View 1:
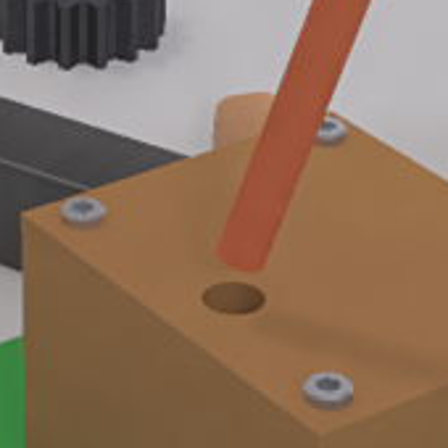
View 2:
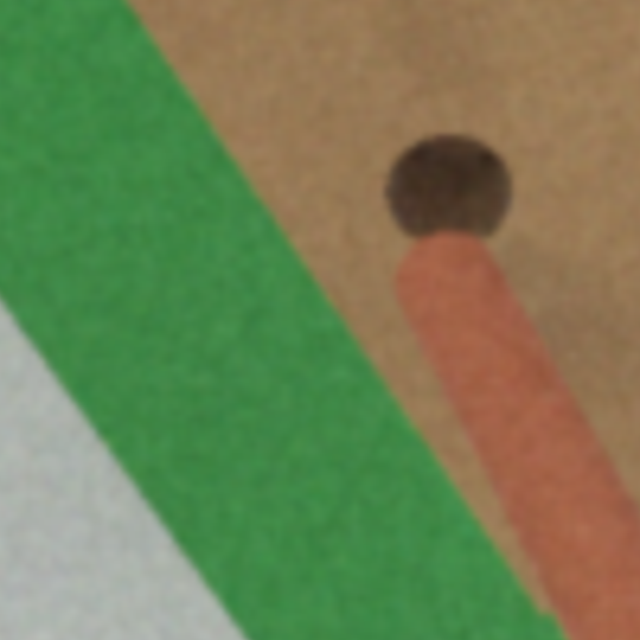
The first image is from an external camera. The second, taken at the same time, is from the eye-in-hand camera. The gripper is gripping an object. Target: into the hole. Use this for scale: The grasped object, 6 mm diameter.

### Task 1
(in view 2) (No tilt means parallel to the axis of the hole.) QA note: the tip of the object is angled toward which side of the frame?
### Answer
Left

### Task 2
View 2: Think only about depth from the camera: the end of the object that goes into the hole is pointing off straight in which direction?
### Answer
Toward the camera

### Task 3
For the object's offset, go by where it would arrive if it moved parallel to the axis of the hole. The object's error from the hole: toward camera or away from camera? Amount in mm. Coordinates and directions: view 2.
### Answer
Away from camera, 2.8 mm.

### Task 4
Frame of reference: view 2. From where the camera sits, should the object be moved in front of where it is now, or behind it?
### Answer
in front

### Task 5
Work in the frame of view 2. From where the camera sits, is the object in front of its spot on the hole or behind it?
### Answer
behind

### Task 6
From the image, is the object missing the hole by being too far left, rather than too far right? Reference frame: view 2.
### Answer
No

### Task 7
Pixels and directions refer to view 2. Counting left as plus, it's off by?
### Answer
-0.6 mm
